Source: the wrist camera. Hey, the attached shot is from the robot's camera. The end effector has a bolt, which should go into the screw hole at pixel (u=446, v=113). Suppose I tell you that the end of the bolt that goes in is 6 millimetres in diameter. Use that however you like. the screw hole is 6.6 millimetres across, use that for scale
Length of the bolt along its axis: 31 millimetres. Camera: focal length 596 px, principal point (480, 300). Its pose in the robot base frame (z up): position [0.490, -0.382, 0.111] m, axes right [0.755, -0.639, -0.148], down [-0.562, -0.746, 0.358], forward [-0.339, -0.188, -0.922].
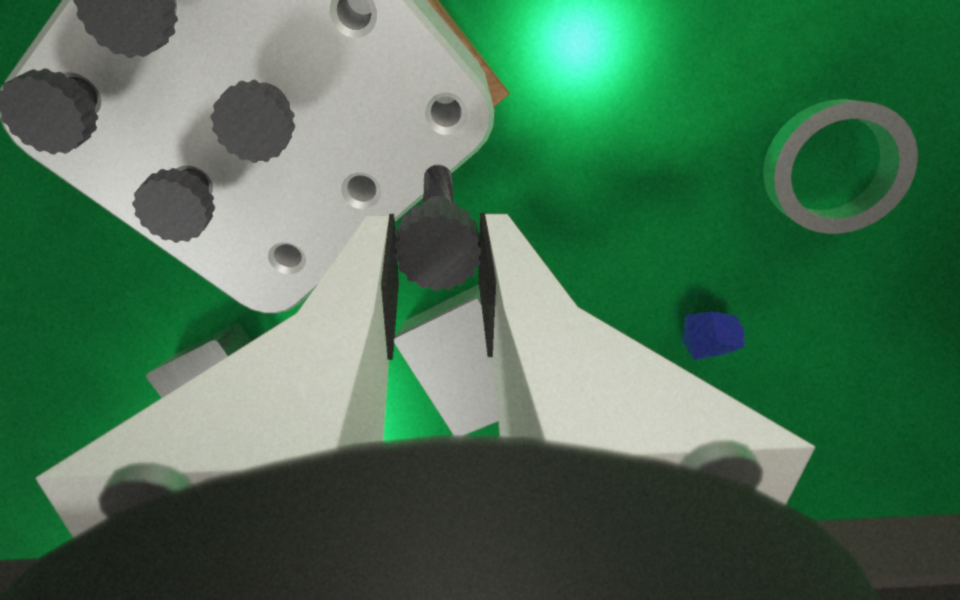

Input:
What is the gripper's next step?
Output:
Shift the bolt 2 mm right and 10 mm to the near side. Then slide it straight in.
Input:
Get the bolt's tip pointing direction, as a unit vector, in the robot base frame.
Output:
[0.00, 0.31, -0.95]
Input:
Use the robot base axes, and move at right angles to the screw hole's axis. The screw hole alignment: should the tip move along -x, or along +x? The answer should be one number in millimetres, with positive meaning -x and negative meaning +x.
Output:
-8
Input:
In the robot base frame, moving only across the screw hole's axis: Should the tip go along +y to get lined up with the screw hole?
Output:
Yes
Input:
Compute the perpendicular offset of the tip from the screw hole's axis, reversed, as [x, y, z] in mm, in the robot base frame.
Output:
[8.0, 5.7, 1.9]
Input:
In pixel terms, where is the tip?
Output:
(438, 177)
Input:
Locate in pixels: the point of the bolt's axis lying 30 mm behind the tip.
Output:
(438, 250)
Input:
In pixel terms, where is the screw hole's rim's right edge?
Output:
(461, 113)
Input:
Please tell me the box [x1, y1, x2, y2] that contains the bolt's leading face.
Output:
[424, 164, 452, 189]
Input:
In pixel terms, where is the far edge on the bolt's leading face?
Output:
(438, 190)
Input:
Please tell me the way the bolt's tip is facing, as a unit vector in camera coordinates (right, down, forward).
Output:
[-0.06, -0.58, 0.81]
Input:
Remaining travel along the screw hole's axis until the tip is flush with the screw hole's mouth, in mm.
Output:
10 mm
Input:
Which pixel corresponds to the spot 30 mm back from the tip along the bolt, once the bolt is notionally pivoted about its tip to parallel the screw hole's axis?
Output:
(439, 250)
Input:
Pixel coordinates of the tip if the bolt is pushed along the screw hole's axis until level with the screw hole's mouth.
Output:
(437, 158)
